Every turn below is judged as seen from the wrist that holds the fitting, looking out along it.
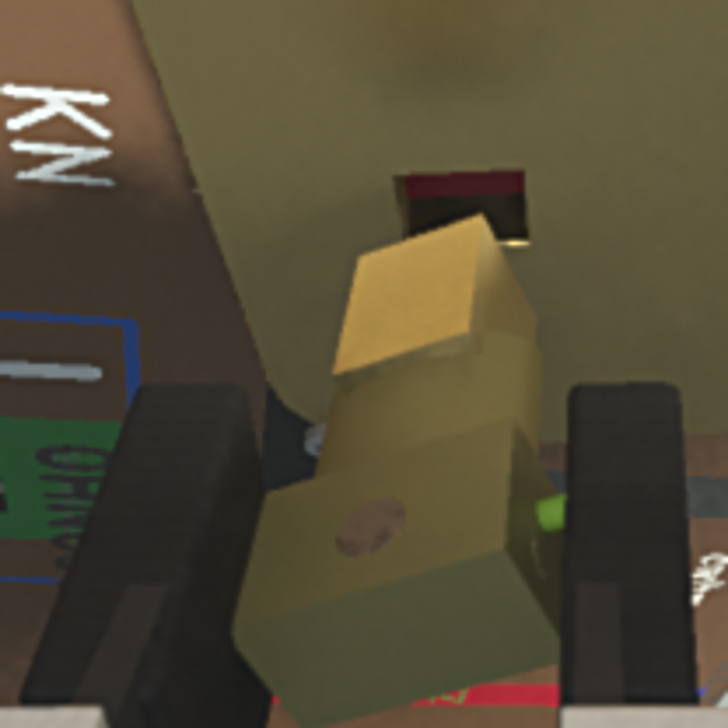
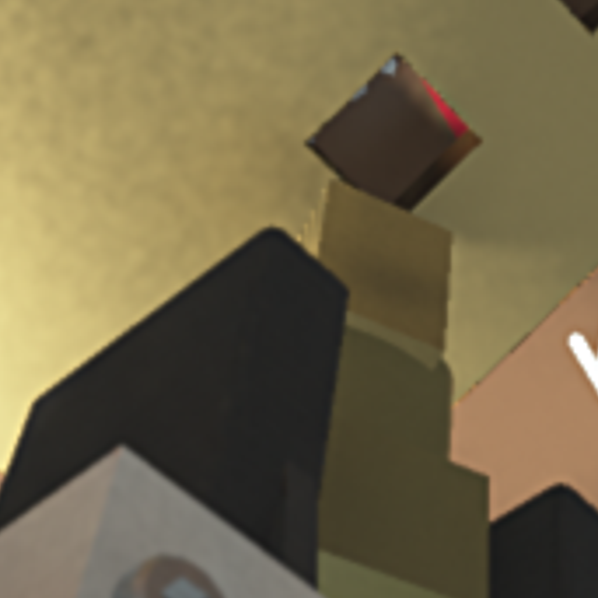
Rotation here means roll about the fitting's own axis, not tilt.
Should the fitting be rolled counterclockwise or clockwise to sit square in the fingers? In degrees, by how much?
clockwise, 21.7°
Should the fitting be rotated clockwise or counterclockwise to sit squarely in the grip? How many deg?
clockwise, 21.7°
